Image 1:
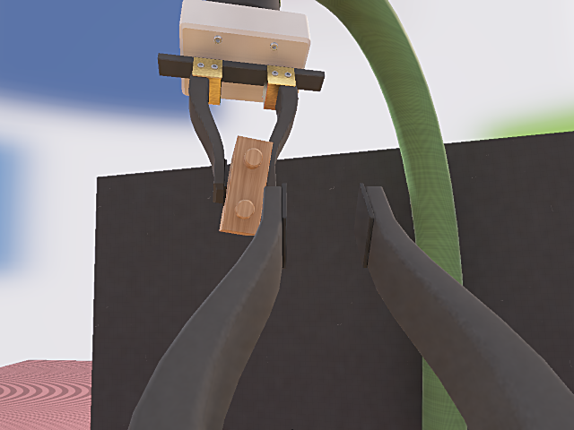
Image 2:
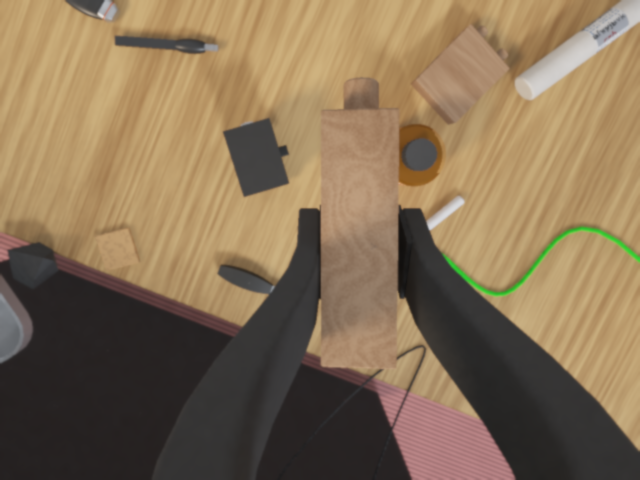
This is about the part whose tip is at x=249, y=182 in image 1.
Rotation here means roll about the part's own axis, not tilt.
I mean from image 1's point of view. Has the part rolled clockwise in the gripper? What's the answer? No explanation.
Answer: Yes

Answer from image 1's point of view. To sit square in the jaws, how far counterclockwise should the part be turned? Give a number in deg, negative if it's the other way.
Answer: 7
